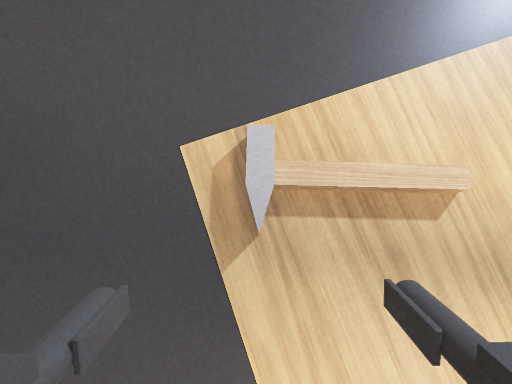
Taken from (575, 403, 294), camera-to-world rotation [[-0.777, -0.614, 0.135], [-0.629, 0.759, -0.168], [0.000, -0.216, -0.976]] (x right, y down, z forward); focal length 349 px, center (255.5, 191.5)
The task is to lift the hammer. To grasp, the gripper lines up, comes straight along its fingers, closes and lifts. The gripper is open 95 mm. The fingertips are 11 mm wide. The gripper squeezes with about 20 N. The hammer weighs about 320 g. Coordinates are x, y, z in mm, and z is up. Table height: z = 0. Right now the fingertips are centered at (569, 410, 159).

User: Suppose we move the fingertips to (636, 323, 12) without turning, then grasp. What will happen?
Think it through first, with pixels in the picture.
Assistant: Open fingertips: (203, 149) and (315, 146)
Their height above the table: 12 mm
Way in: clear.
The fingers overlap it by 14 mm from their tips.
Width at the pads: 23 mm
Once gripped, the pads press on it head-on.
Weight: about 320 g
Center of mass: (271, 171)
The pads can hold that.
Answer: It's held firmly, and lifts cleanly.

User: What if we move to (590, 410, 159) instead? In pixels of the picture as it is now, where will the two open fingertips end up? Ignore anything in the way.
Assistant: (89, 262) and (338, 256)

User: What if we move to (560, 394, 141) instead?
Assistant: (184, 276) and (407, 271)
